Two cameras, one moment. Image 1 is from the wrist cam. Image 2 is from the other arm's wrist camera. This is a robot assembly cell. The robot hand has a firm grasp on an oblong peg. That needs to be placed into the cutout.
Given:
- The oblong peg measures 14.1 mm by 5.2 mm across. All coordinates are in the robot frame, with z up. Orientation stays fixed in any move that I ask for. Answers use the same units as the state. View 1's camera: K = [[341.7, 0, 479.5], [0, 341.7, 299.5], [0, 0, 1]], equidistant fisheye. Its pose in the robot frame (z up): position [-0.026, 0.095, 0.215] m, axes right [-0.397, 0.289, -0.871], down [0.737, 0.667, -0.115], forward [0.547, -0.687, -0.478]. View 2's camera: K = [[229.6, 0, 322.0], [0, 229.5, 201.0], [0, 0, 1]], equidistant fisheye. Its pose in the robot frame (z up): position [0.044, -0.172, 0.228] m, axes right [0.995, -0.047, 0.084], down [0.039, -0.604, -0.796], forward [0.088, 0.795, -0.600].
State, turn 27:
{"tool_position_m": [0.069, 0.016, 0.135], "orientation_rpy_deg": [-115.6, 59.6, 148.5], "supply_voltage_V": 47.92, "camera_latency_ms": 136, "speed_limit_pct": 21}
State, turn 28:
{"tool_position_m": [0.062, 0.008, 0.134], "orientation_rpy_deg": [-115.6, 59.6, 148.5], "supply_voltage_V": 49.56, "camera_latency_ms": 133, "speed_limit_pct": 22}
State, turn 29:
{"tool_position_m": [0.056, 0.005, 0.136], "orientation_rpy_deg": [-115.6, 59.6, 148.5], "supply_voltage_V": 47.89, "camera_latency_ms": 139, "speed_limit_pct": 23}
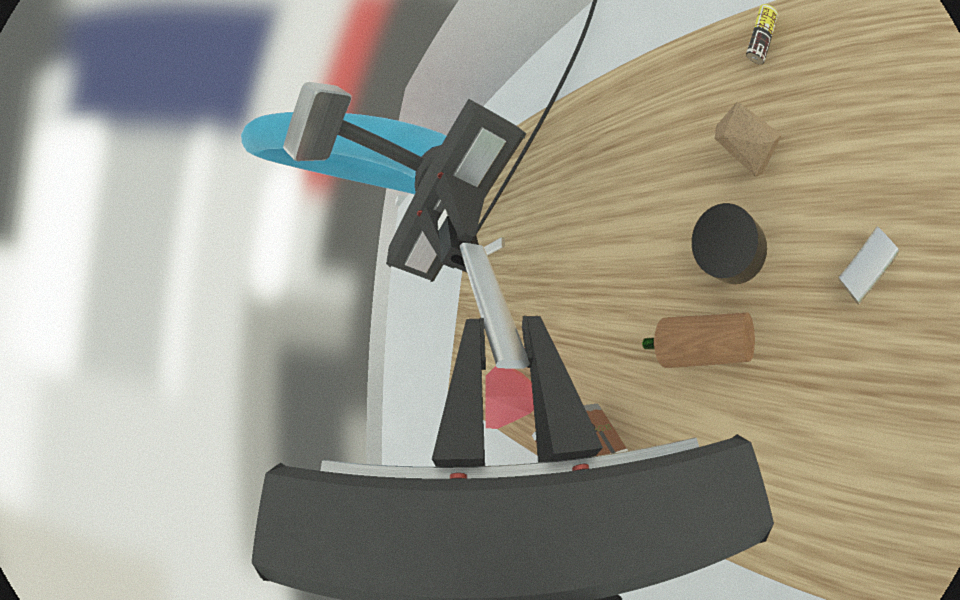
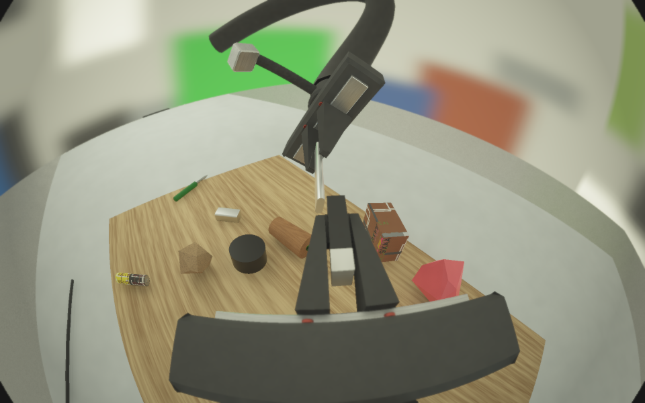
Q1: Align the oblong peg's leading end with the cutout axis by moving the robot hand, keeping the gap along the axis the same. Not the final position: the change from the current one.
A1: [0.010, 0.000, 0.001]
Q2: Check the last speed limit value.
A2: 23%
